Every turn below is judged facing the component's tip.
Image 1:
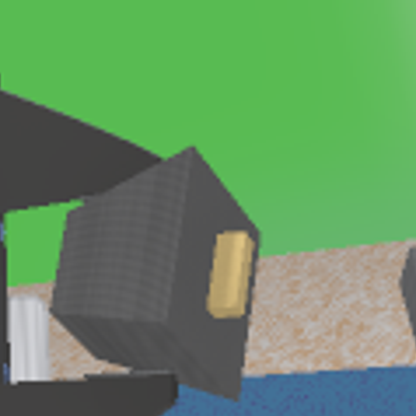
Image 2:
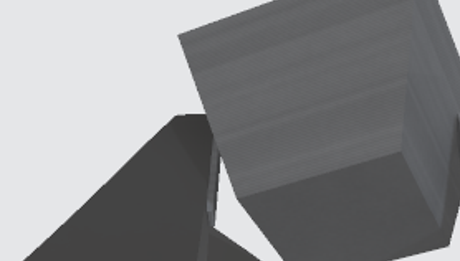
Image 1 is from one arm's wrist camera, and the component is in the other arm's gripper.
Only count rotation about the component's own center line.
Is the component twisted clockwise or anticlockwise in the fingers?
Clockwise
